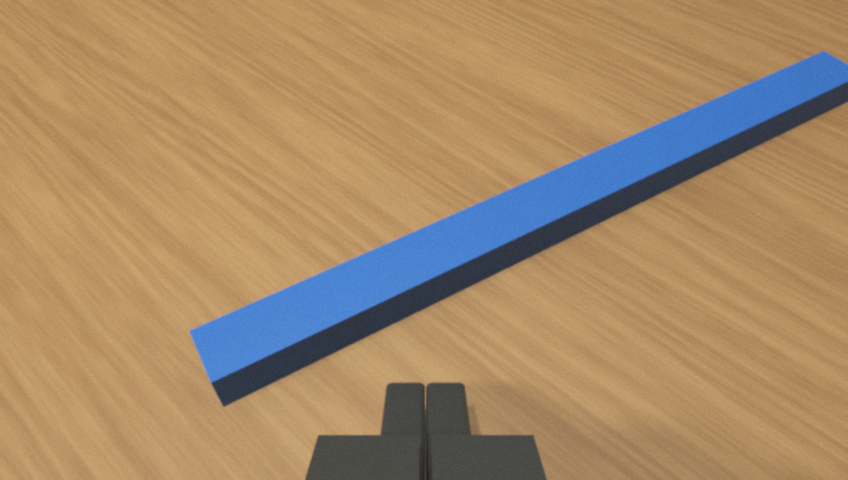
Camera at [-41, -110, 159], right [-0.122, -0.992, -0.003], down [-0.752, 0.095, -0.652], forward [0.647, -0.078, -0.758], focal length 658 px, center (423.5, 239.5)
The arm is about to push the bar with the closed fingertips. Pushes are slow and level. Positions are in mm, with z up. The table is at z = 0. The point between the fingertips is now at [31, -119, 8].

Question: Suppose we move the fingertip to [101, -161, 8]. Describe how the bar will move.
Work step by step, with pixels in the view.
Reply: The push goes from [425, 413] to [526, 198].
In the view, it goes mostly up.
The center of mass is at [581, 194].
The push's line passes left of the center of mass.
Pushing up, left of the center of mass, turns it clockwise.
Answer: It slides, and turns clockwise by about 10° (seen from above).

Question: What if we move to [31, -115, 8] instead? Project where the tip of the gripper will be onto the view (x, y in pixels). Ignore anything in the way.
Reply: [409, 415]

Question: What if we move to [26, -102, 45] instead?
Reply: [339, 362]
